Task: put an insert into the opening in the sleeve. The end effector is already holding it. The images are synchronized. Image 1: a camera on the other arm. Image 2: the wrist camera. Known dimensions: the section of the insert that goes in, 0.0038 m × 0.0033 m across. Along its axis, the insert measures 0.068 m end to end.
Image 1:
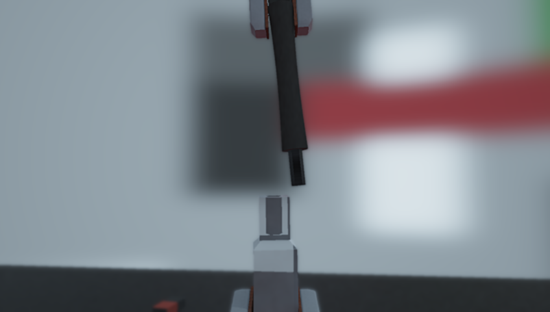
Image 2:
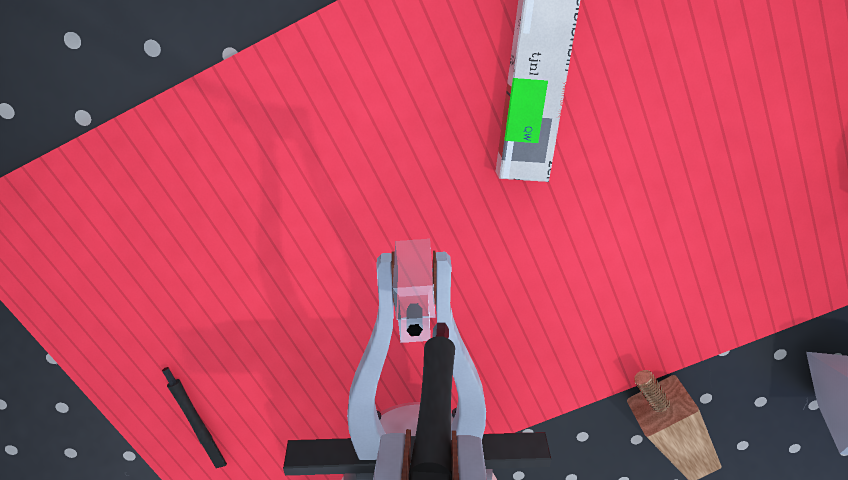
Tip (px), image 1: [298, 185]
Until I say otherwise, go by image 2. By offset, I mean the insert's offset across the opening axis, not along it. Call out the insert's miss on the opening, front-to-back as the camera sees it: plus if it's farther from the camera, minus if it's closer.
-2 mm
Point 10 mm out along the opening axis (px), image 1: [273, 155]
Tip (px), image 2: [441, 328]
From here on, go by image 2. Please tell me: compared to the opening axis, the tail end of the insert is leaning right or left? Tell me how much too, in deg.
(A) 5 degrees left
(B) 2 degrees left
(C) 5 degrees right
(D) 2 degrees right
A
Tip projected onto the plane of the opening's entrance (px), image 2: [440, 322]
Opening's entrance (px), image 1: [273, 196]
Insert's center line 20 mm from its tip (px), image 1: [290, 108]
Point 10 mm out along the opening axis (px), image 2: [414, 356]
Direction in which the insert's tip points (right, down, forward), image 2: [0.06, -0.34, 0.94]
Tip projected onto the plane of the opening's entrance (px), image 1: [298, 195]
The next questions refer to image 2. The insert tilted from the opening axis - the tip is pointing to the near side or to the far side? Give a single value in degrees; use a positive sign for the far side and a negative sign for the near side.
7
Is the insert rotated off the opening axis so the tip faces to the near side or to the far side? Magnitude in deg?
7 degrees to the far side
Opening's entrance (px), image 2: [414, 330]
